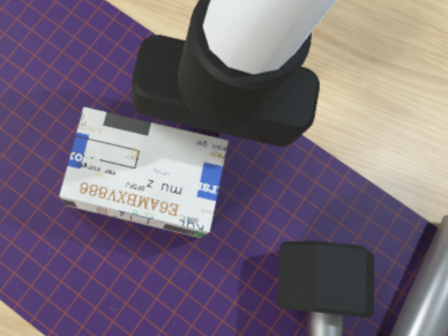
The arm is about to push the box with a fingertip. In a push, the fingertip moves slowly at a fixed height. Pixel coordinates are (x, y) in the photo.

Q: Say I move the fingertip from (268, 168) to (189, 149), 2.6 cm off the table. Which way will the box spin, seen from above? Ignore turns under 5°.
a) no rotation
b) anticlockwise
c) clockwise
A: b
